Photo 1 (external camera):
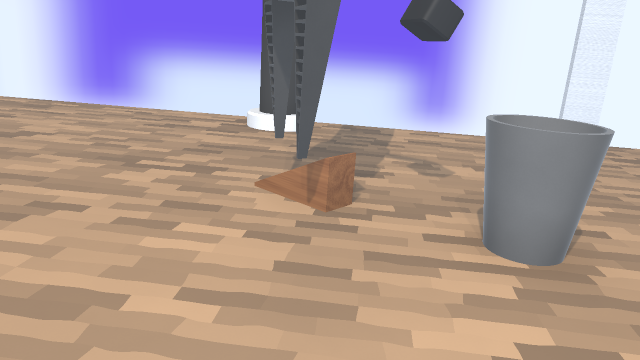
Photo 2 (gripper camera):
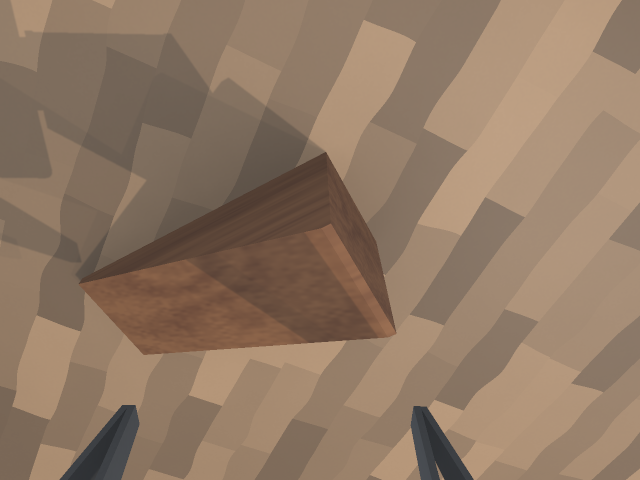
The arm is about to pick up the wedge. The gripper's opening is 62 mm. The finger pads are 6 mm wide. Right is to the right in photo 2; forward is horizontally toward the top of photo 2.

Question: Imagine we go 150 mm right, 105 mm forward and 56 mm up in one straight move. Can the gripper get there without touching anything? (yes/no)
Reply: yes
